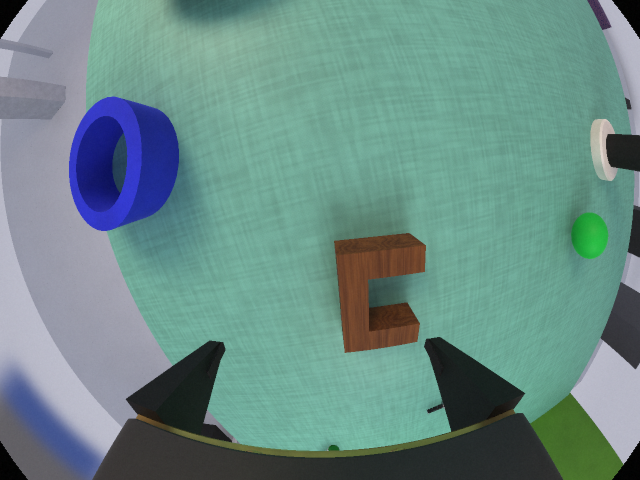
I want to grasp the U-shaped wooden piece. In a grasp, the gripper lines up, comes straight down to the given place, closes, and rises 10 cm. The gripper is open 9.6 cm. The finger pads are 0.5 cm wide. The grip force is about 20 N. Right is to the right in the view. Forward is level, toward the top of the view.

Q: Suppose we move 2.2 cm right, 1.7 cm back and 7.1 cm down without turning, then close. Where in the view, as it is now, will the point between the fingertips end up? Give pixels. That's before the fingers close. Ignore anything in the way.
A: (352, 301)

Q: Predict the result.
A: It's held firmly, and lifts cleanly.
